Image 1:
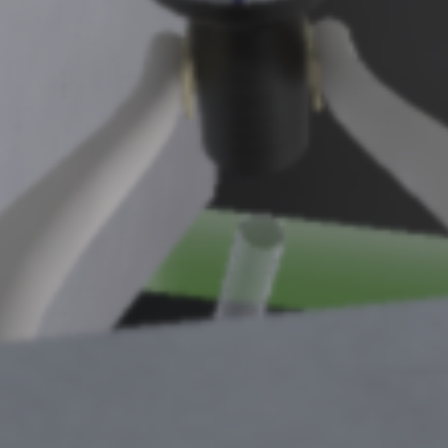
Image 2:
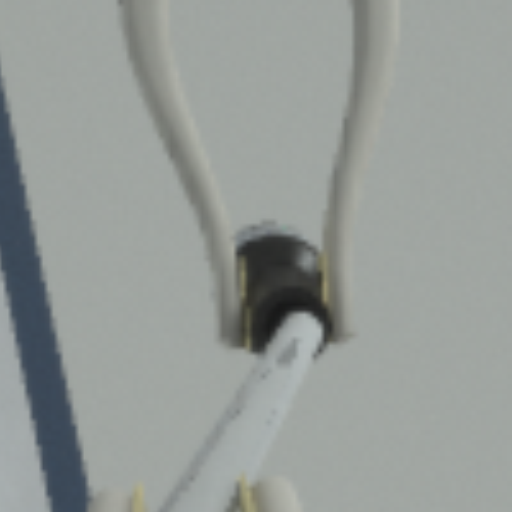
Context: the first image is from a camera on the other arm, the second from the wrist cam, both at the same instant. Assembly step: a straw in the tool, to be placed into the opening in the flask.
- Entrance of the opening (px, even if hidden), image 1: (255, 136)
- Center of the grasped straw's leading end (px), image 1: (262, 231)
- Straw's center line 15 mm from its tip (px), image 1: (248, 280)
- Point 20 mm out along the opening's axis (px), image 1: (261, 212)
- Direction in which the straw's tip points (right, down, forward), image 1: [0.22, -0.77, -0.60]
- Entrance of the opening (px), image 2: (292, 326)
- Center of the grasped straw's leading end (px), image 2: (301, 333)
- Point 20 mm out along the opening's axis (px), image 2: (301, 344)
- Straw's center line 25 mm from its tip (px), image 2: (285, 360)
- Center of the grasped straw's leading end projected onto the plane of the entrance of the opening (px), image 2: (290, 314)
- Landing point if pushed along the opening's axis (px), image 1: (255, 149)

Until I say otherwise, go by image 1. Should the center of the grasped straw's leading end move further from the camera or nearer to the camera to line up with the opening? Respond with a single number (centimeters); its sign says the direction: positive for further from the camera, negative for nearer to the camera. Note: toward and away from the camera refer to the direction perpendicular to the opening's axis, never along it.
+0.30

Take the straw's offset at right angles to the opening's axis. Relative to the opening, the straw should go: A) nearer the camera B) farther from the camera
B
